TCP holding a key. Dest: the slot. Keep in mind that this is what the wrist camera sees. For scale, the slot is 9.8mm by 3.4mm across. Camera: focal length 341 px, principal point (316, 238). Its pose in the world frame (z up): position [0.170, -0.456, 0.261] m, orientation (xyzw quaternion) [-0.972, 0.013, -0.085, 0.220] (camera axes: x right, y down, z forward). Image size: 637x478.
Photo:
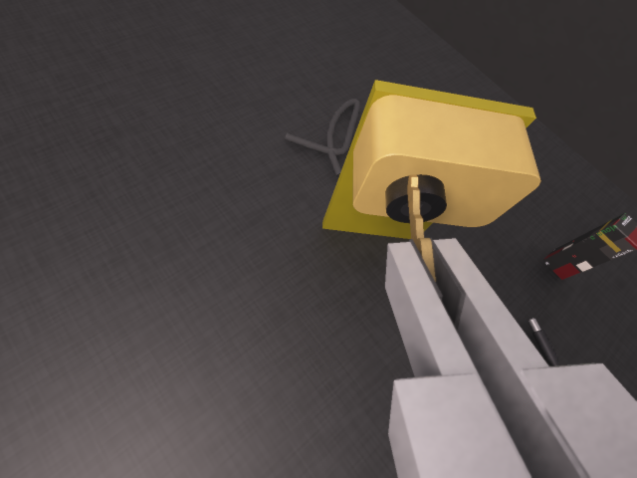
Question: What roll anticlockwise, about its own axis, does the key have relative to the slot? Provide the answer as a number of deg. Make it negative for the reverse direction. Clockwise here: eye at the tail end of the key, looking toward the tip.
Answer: +10
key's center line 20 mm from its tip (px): (416, 218)
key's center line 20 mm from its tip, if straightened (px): (416, 218)

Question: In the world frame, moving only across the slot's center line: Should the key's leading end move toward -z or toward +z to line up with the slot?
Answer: -z
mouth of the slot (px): (415, 209)

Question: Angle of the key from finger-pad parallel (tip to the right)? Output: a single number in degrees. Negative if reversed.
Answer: +7

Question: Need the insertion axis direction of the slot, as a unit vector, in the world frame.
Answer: [0.11, 0.99, 0.00]
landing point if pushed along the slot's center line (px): (411, 169)

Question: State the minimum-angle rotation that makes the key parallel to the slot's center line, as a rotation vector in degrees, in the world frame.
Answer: [0, 0, 0]
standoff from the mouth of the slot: 3.8 mm

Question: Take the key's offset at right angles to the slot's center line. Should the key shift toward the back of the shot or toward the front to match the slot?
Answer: Toward the back

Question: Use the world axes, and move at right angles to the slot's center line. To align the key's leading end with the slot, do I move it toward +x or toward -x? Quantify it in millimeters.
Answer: 14.8 mm +x
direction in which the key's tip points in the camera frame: [0.05, -0.90, 0.44]
